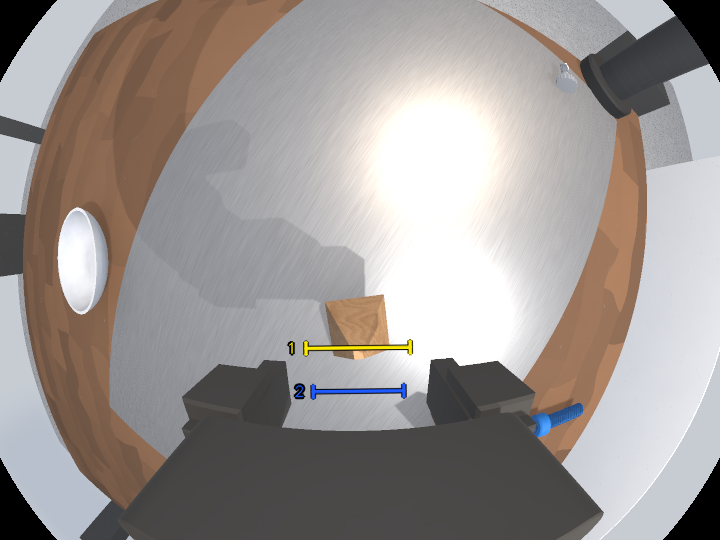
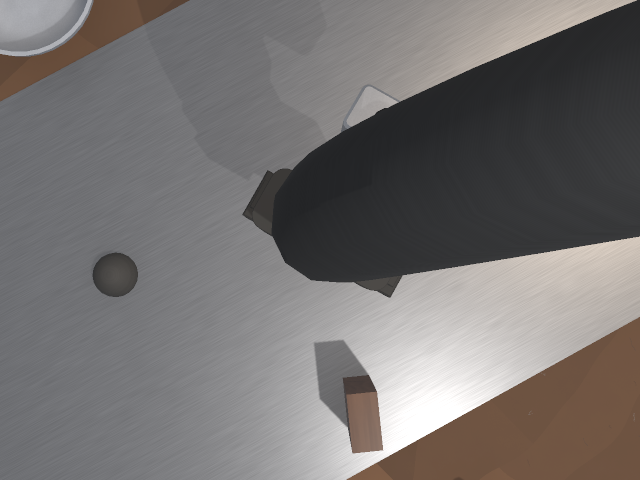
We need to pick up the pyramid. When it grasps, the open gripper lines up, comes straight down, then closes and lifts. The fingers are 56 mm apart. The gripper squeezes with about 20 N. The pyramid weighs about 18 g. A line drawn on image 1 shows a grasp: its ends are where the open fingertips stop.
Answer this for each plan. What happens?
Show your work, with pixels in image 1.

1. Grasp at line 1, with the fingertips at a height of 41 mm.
Open fingertips: [305, 348] and [410, 347]
Way in: clear.
The fingers overlap it by 7 mm from their tips.
Width at the pads: 8 mm
Once gripped, the pads press on it about 20° from head-on.
Weight: about 18 g
Center of mass: [358, 332], 0 mm horizontally from the middle of where it's gripped
The pads can hold that.
Answer: It's held firmly, and lifts cleanly.
